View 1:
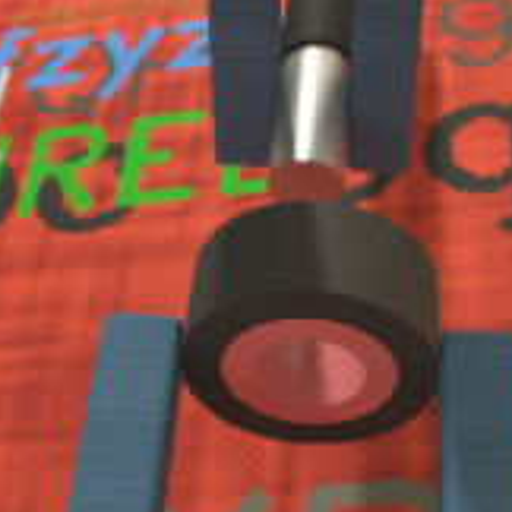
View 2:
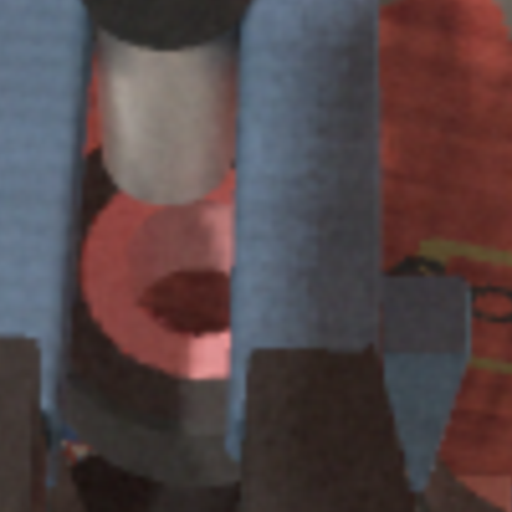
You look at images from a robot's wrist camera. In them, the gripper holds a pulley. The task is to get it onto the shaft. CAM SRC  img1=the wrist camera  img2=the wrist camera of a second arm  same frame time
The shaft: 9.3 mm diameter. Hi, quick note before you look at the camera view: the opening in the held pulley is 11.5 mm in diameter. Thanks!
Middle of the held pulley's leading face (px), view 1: [316, 280]
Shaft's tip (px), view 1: [304, 187]
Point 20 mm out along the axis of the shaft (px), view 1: [293, 318]
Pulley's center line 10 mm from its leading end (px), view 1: [310, 353]
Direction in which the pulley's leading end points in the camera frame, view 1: [-0.01, -0.75, 0.66]
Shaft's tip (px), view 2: [168, 146]
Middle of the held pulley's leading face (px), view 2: [199, 267]
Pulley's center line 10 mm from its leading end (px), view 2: [198, 318]
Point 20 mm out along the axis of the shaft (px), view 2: [170, 266]
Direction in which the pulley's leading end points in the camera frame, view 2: [0.07, -0.60, -0.80]
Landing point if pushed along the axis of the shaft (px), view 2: [200, 170]
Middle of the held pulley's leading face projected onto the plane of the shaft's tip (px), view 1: [324, 177]

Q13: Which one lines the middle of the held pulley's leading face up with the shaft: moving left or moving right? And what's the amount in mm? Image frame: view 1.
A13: 2.2 mm left

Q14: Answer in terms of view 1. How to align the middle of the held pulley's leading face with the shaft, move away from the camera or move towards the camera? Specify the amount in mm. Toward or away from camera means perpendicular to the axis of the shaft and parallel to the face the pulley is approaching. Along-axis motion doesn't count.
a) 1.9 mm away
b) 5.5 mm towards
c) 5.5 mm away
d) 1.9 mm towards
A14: a

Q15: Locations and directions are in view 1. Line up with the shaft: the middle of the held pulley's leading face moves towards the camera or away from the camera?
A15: Away

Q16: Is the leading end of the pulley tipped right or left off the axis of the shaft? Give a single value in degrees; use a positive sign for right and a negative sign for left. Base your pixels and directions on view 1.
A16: 0
